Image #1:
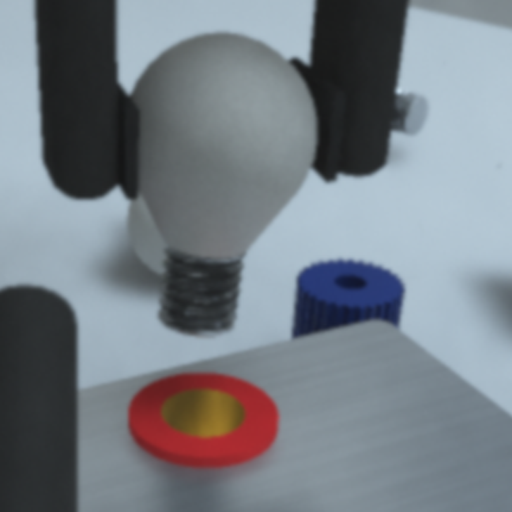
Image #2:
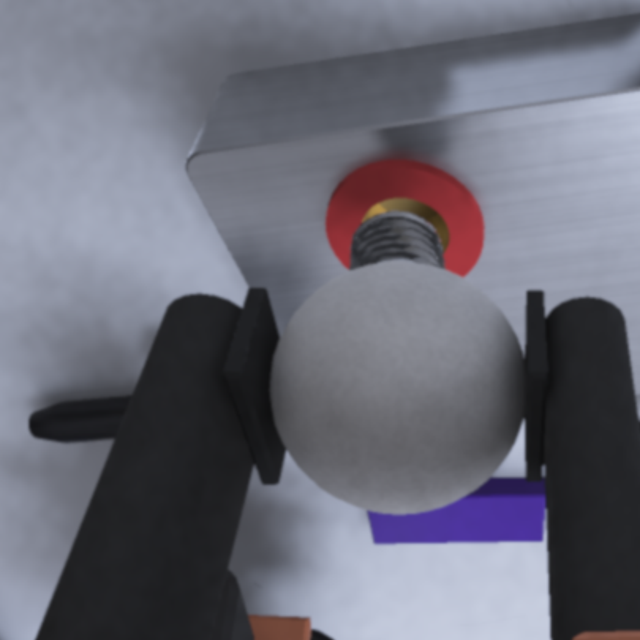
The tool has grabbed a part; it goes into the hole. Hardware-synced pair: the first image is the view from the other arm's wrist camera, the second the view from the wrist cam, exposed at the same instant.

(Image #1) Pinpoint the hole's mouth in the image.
x=203, y=412
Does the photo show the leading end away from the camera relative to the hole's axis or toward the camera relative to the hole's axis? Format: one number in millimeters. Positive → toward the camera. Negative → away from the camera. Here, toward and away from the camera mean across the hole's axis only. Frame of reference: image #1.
-7
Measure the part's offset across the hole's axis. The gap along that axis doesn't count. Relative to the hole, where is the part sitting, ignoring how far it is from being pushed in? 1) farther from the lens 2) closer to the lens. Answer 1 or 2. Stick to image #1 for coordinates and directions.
1
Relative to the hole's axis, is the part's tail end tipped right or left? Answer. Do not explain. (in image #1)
Right
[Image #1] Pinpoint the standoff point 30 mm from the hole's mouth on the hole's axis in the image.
x=210, y=254
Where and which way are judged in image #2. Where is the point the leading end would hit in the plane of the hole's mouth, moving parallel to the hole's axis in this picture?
x=404, y=196
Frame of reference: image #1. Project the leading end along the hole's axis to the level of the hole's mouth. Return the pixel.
x=193, y=388
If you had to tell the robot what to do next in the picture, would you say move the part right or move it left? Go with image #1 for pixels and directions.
I'd say move it right.
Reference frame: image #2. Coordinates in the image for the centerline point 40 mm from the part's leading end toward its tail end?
x=404, y=432
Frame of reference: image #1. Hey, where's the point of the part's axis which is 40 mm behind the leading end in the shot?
x=225, y=84
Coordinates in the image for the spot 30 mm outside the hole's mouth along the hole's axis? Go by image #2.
x=389, y=362
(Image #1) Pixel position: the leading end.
x=196, y=322
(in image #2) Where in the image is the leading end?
x=396, y=249
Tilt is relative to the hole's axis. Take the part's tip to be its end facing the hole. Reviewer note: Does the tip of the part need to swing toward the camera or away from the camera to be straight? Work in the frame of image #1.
The tip needs to swing 8° away from the camera.
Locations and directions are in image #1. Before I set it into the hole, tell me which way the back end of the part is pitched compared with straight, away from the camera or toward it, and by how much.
Away from the camera by 8°
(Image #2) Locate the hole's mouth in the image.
x=405, y=234
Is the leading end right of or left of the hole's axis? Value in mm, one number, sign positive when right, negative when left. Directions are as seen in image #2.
-1
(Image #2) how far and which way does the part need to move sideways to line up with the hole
1 mm right
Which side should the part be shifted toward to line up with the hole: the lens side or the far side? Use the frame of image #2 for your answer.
the far side
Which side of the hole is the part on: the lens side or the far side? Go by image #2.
the lens side
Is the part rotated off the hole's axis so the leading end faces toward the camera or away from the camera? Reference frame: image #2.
Away
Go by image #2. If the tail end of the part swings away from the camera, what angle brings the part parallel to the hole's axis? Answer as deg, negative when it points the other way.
7
